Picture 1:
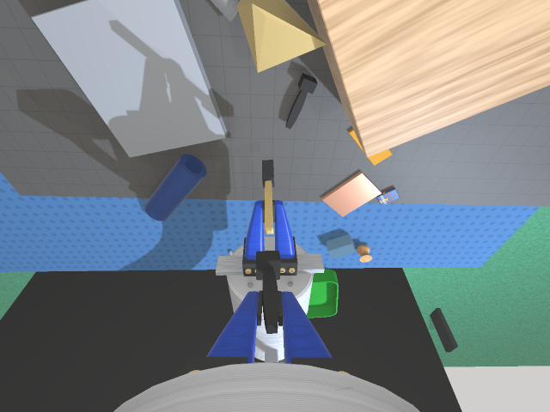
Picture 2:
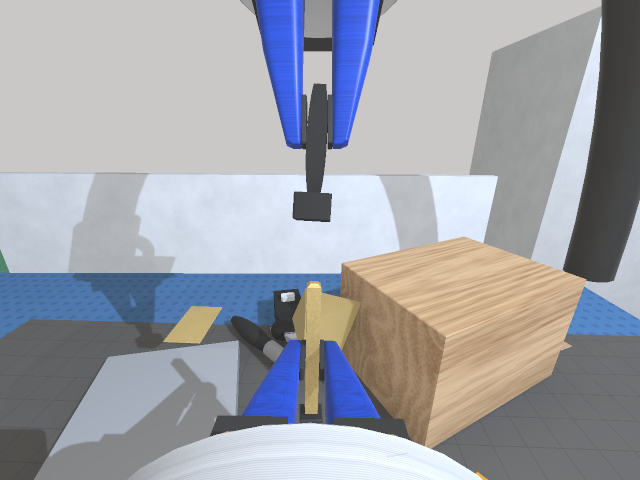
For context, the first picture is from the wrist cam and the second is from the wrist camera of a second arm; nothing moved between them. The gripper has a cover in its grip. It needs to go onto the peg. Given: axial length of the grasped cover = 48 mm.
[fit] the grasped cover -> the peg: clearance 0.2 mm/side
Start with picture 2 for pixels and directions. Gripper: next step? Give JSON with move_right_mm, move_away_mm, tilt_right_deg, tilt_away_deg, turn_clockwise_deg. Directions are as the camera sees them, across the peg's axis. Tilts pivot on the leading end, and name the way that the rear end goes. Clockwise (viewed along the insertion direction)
{"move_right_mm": 1.2, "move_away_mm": -0.5, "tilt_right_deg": -2, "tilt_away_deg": -13, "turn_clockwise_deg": -6}
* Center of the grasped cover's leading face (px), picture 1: x=267, y=260
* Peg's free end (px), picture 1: x=269, y=232
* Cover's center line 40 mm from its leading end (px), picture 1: x=271, y=314
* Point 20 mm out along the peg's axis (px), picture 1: x=269, y=255
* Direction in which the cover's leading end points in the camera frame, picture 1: [-0.06, -0.43, 0.90]
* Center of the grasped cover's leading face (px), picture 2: x=312, y=220
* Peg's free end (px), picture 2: x=313, y=282
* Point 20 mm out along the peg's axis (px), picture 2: x=315, y=231
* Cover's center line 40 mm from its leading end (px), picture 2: x=318, y=109
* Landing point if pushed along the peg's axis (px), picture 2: x=310, y=281
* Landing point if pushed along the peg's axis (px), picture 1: x=267, y=231
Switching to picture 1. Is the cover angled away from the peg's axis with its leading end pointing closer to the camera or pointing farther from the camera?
Farther
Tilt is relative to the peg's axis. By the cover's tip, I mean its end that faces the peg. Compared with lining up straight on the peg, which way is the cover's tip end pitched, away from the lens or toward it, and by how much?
Away from the lens, 13°
